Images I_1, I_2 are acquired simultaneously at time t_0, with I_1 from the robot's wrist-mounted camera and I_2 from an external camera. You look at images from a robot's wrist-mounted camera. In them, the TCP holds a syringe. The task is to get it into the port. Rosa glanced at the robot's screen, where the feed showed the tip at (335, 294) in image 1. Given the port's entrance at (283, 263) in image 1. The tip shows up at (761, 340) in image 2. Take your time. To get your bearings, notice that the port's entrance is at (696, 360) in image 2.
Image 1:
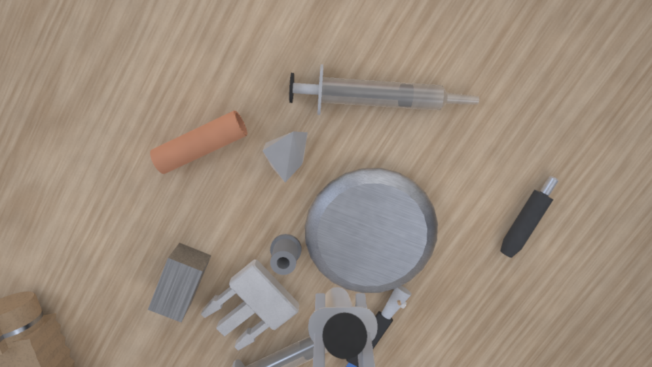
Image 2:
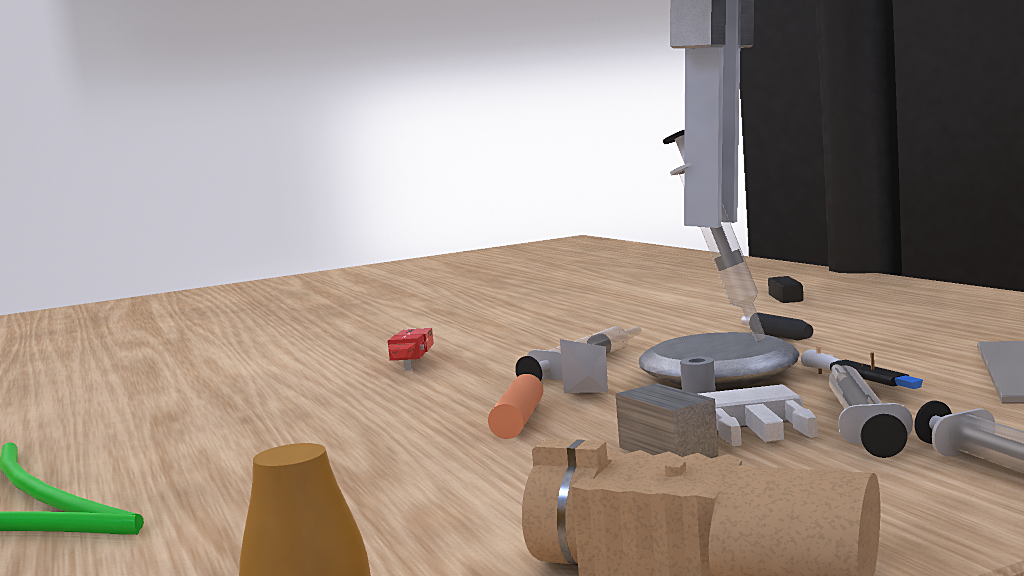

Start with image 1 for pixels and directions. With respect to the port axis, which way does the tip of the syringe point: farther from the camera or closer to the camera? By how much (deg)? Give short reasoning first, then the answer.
If it were straight, the syringe would be seen about 29° from end-on
It's seen about 8° from end-on
Its back end leans 29 - 8 = 21° closer to the camera, so its tip points farther from the camera
=> Farther, 21 degrees
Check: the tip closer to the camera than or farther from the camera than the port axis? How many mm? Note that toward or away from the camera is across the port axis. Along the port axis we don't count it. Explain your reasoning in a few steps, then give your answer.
Image 1: tip at (335, 294), port at (283, 263)
Image 2: tip at (761, 340), port at (696, 360)
Let g be the gap along the axis, d the offset away from image 1's camera, and s the offset to the right in image 1
s ≈ 30.1 mm
In image 1 it looks 11.6 mm out along the axis: 0.43 g + 0.9 d - 0.12 s = 11.6
In image 2 it looks 7.4 mm out along the axis: 0.97 g - 0.12 d + 0.2 s = 7.4
Solving: g = 3.3 mm, d = 15.3 mm
=> Farther, 15.3 mm
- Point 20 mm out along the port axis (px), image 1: (279, 279)
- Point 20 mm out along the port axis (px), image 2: (693, 314)
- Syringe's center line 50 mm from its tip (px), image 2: (719, 235)
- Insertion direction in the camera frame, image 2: [0.09, 0.98, 0.16]
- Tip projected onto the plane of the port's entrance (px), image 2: (761, 347)
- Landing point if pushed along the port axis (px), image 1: (335, 291)
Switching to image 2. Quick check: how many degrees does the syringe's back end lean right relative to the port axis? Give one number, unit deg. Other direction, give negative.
-18
